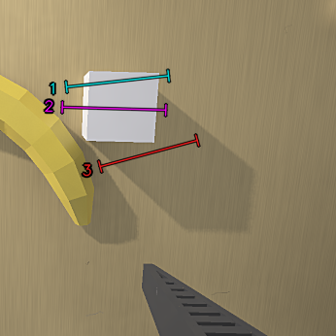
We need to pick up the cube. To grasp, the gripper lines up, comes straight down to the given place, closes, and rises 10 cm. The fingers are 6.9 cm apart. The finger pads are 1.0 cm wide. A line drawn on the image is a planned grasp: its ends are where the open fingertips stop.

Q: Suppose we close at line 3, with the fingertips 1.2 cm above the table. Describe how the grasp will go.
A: The fingers miss it, and close on air.
